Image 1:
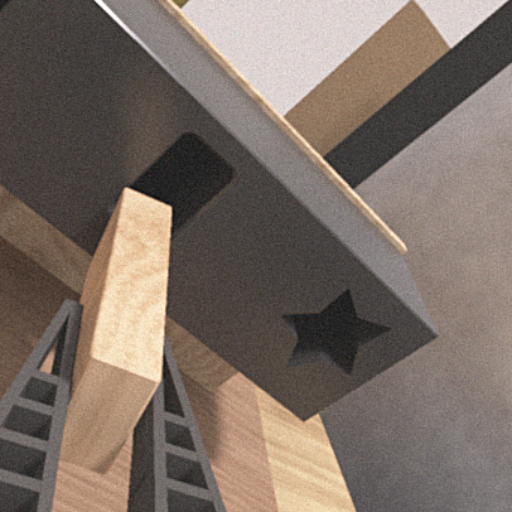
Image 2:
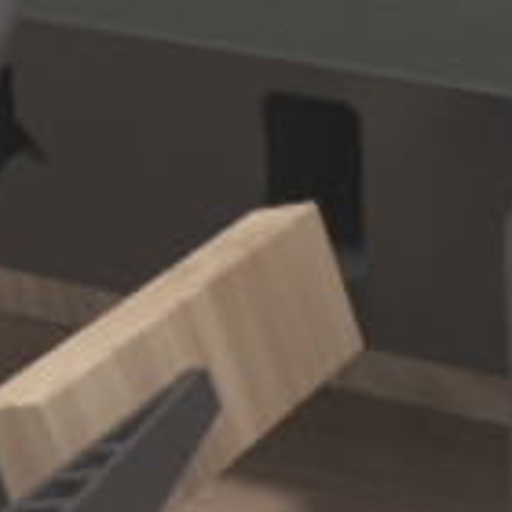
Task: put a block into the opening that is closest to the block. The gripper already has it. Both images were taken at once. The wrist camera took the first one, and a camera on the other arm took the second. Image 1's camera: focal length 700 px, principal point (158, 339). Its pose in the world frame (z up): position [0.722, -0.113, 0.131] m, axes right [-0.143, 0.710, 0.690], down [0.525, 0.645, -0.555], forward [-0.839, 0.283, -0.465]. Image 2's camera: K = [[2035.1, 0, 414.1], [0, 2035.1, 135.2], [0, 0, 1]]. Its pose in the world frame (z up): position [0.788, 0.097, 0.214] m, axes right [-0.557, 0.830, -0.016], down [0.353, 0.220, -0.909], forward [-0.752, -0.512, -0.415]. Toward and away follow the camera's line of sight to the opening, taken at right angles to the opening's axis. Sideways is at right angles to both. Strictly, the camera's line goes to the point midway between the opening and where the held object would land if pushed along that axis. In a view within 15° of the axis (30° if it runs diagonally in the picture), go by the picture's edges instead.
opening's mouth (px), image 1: (171, 194)
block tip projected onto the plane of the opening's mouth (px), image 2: (316, 272)
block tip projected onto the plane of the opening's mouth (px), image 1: (129, 233)

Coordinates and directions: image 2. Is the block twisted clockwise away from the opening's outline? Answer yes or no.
No

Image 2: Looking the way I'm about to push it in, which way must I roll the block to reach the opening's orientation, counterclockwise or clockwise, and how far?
Clockwise, 20°.
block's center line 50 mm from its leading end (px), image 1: (110, 349)
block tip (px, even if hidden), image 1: (129, 238)
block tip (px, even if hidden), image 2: (308, 279)

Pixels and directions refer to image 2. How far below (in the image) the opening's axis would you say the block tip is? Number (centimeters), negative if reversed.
+1.1

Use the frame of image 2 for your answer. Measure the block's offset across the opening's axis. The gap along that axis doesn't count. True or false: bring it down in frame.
False

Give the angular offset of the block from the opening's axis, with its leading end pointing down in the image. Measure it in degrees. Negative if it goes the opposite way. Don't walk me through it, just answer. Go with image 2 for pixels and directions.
+4

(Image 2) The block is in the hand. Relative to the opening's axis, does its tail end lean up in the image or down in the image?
up
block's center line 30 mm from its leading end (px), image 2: (208, 357)

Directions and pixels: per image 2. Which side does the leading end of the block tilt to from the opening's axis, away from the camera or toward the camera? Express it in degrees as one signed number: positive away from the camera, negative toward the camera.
-1
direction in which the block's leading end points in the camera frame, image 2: [0.47, -0.34, 0.82]
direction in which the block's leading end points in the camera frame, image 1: [0.04, -0.57, 0.82]
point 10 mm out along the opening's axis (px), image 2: (282, 211)

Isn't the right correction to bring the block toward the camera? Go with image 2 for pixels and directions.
Yes

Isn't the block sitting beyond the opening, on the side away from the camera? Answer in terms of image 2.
Yes
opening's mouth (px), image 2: (311, 185)

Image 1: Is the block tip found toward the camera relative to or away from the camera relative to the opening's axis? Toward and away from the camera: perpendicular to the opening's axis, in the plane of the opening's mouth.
away

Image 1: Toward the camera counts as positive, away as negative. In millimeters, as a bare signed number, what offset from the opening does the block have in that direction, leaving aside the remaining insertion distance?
-12
